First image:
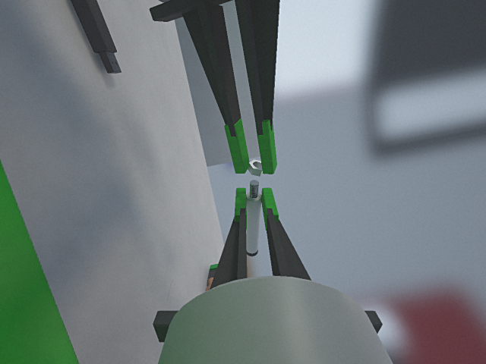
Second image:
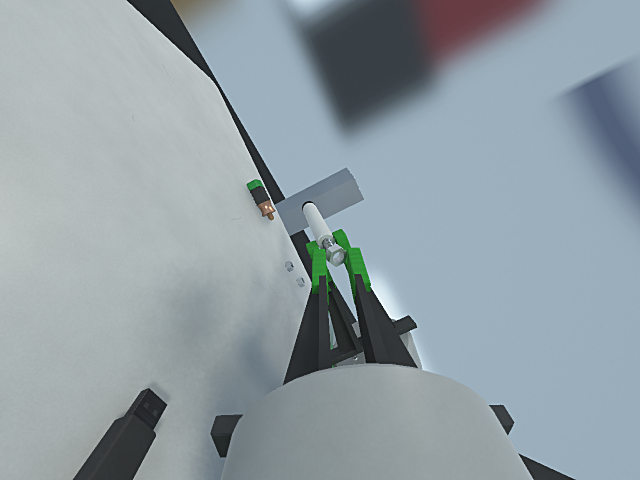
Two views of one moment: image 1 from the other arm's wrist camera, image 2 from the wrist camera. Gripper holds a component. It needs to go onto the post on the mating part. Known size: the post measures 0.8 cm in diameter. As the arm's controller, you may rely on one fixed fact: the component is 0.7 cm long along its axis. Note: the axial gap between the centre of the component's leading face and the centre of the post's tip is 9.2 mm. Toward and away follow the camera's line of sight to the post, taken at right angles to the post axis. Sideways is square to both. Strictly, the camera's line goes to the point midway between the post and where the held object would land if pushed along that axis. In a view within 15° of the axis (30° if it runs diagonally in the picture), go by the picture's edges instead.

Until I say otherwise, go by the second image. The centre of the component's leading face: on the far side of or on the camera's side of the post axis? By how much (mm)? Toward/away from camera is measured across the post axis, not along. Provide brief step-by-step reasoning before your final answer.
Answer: The second image: leading end at (334, 253), post at (330, 251)
The first image: leading end at (255, 171), post at (254, 182)
Let g be the gap along the axis, d the offset away from the second image's camera, and s the offset to the right in the second image
s ≈ 1.3 mm
In the second image it looks 2.1 mm out along the axis: 0.53 g + 0.85 d - 0.01 s = 2.1
In the first image it looks 9.4 mm out along the axis: 0.8 g - 0.59 d + 0.09 s = 9.4
Solving: g = 9.2 mm, d = -3.3 mm
Final answer: 3.3 mm to the camera's side
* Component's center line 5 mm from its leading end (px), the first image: (257, 166)
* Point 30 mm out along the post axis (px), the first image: (255, 150)
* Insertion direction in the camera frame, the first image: [0.00, 0.80, 0.60]
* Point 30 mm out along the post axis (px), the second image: (342, 273)
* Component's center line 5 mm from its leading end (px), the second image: (337, 256)
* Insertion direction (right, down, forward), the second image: [-0.20, -0.44, 0.88]
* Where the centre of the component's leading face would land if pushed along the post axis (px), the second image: (330, 247)
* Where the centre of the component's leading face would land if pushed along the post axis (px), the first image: (255, 180)
